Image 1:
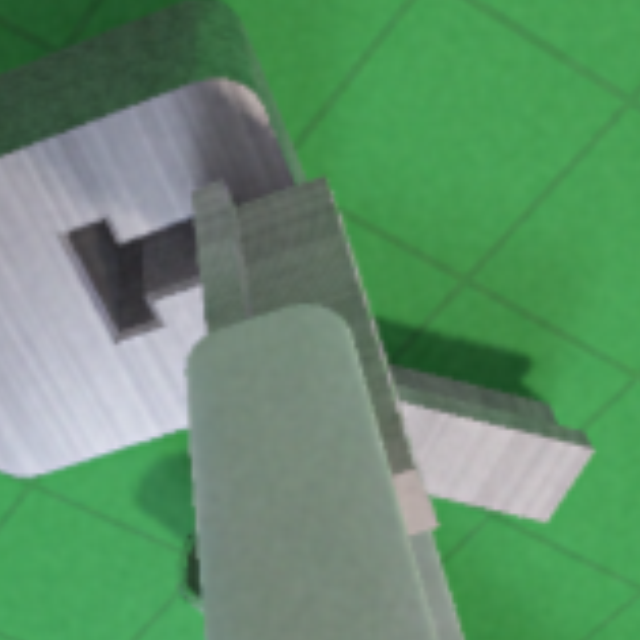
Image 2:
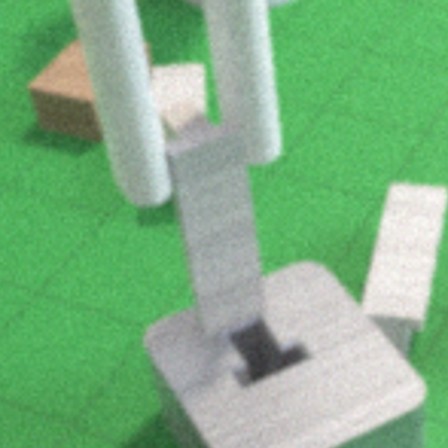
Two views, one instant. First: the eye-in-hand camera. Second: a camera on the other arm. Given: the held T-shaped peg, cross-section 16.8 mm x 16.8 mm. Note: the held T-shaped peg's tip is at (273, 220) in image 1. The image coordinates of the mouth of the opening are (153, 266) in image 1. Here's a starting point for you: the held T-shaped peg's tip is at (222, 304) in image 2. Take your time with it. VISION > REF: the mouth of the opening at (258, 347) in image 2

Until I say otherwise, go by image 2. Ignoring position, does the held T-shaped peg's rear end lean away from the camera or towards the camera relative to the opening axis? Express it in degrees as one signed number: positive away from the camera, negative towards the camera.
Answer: 0

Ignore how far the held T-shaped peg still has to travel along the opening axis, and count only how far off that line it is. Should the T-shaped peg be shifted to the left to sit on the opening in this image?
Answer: No

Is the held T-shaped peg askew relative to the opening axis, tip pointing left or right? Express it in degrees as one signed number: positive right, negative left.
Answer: 0

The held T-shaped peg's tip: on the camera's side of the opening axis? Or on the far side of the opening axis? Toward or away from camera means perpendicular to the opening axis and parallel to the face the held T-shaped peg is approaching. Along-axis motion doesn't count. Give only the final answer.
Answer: far side
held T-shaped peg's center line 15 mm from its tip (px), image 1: (287, 283)
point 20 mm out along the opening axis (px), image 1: (157, 356)
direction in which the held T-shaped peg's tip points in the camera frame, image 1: [0.00, -0.51, 0.86]
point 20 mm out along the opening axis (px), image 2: (249, 288)
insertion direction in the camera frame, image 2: [0.03, 0.67, 0.75]
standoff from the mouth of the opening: 1.0 mm
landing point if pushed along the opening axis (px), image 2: (222, 307)
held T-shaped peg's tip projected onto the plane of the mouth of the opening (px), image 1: (272, 216)
